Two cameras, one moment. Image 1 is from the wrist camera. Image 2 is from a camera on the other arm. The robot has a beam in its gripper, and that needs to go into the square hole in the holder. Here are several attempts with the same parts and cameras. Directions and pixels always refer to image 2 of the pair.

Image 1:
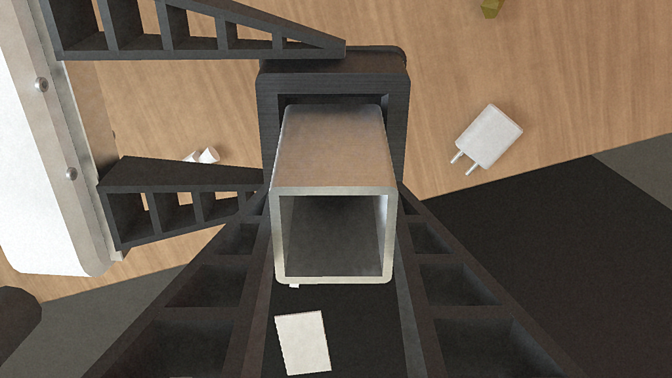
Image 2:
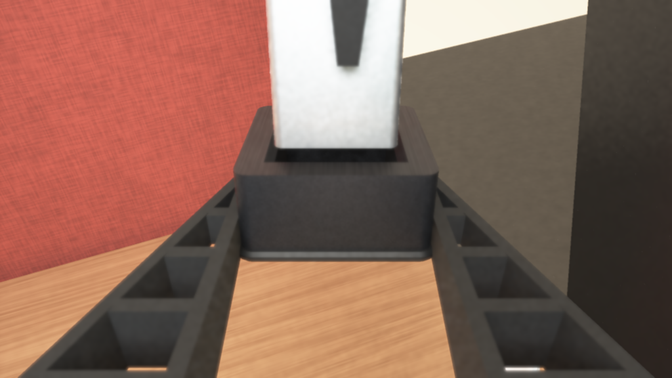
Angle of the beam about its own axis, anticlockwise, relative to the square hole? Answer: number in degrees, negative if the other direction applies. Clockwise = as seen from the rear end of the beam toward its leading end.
0

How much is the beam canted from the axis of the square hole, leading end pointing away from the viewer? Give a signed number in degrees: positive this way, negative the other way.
0

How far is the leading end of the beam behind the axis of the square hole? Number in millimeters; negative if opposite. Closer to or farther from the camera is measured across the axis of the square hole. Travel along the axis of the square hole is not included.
0
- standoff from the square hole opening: 3 mm

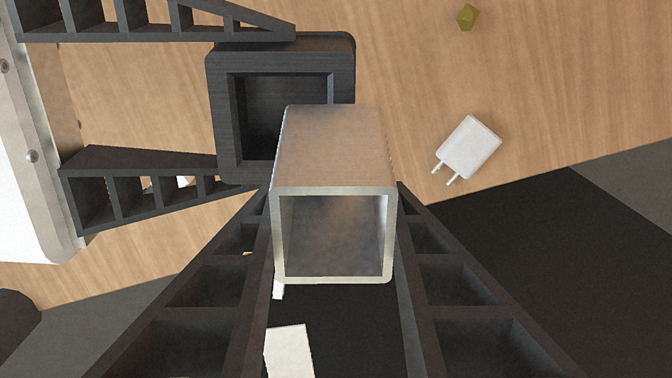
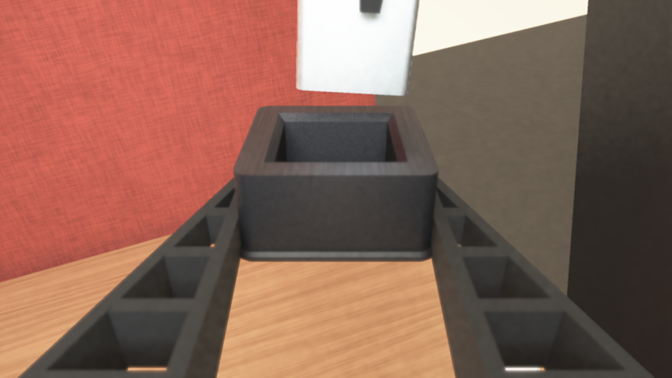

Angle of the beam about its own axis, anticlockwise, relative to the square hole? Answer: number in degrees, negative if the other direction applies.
0

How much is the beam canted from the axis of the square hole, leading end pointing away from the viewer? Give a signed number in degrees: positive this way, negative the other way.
0

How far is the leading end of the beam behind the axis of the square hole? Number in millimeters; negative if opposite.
17
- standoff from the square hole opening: 11 mm
